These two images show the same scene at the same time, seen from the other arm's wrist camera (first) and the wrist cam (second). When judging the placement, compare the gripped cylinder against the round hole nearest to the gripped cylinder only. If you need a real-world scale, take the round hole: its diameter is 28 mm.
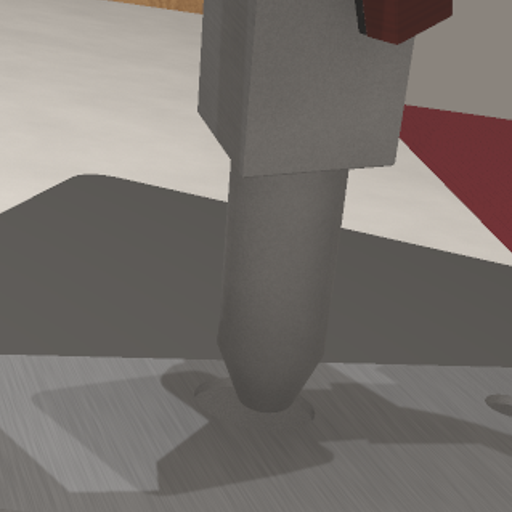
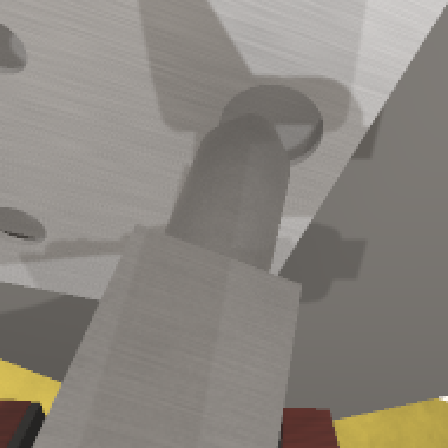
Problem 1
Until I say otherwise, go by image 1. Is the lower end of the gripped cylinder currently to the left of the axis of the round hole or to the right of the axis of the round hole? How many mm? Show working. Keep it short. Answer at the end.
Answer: Tip at (265, 395), round hole at (254, 403)
Gap along the axis ≈ 4.3 mm
Pushed straight in, it lands at (262, 412)
Its miss has a component of 9.4 px right
Scale that way ≈ 4.41 px/mm
Offset = 9.4 / 4.41 = 2.1 mm
Final answer: 2.1 mm right

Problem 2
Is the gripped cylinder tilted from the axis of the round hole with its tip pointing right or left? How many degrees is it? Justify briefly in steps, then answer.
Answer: Tip at (265, 395)
50 mm back along its center line: (286, 195)
If it were straight, that would be at (307, 179)
The difference has a component of 17.6 px left
At about 4.89 px/mm, that's 17.6 / 4.89 = 3.6 mm
Its tail end leans asin(3.6 / 50) = 4° that way, so its tip points right
Final answer: 4° right

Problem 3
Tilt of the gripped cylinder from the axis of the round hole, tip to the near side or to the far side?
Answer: far side

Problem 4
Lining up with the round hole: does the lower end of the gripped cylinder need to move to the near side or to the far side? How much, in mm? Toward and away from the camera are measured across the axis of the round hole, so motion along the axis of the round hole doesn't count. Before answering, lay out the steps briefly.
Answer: Image 1: tip at (265, 395), round hole at (254, 403)
Image 2: tip at (252, 136), round hole at (271, 130)
Let g be the gap along the axis, d the offset away from image 1's camera, and s the offset to the right in image 1
s ≈ 2.1 mm
In image 1 it looks 2.1 mm out along the axis: 0.92 g + 0.4 d = 2.1
In image 2 it looks -4.8 mm across the axis (right is positive): 0.75 d - 0.67 s = -4.8
Solving: g = 4.2 mm, d = -4.5 mm
Final answer: 4.5 mm to the far side
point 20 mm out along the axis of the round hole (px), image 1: (270, 322)
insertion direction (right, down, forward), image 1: [-0.15, 0.92, 0.36]
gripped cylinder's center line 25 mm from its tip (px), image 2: (235, 193)
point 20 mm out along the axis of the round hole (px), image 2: (269, 186)
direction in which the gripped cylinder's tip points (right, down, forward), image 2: [0.14, -0.77, 0.62]
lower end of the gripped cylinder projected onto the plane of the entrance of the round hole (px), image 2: (253, 125)
